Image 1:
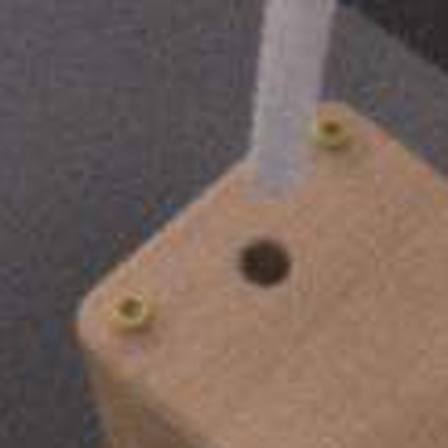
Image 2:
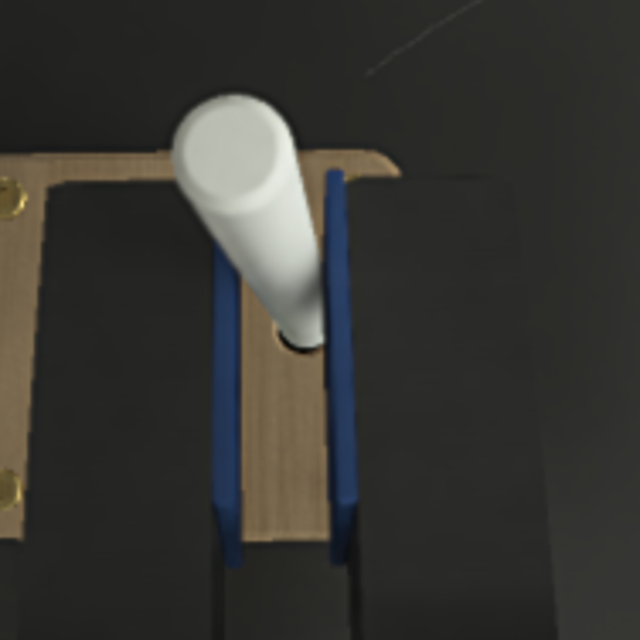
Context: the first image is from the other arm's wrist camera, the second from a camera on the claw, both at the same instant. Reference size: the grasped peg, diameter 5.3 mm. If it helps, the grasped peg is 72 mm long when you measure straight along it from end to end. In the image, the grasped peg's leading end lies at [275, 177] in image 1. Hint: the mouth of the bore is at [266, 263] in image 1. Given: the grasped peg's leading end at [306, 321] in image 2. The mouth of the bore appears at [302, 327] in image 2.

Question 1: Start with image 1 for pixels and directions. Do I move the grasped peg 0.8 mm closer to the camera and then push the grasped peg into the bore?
Not yet. Tilt the grasped peg's rear end 3 degrees left and 2 degrees farther from the camera, pivoting on its bottom. Then make that move, and slide it straight in.
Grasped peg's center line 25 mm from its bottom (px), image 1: [298, 21]
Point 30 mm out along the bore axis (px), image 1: [274, 100]
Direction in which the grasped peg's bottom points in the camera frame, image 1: [-0.12, 0.47, 0.87]
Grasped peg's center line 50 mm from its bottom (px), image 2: [269, 236]
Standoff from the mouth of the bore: 16.1 mm
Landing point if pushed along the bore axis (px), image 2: [304, 336]
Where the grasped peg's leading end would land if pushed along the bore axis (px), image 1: [271, 257]
